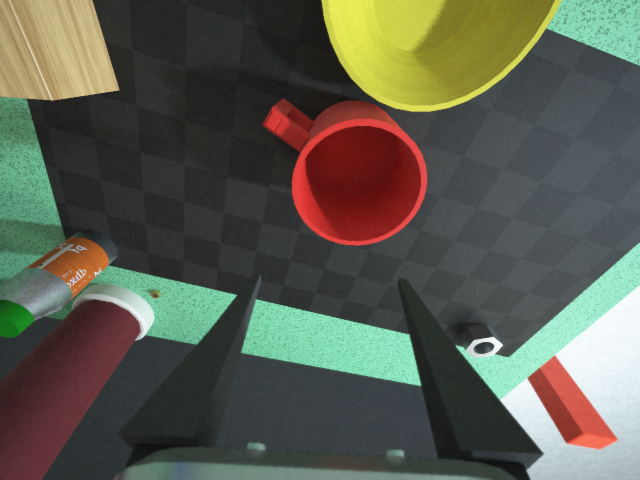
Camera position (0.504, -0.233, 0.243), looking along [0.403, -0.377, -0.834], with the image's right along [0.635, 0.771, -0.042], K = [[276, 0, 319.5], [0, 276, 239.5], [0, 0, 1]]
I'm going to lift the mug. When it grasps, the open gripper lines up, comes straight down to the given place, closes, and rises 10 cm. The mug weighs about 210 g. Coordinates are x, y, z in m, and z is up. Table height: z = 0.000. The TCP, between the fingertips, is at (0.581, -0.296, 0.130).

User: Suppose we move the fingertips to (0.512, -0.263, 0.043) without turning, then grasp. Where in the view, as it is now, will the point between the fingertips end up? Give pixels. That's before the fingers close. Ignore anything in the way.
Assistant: (305, 104)

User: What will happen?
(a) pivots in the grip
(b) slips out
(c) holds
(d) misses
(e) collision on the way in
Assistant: e

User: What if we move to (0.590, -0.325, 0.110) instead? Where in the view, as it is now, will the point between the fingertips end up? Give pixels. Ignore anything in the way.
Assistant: (303, 286)

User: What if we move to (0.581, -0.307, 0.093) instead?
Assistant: (317, 249)

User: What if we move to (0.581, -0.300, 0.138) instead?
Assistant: (322, 292)

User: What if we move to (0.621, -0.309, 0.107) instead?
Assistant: (350, 300)

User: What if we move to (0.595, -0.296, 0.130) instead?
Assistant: (344, 294)

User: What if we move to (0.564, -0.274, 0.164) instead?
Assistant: (346, 284)

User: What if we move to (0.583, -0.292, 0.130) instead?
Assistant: (337, 277)

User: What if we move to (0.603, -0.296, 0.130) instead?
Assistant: (352, 302)
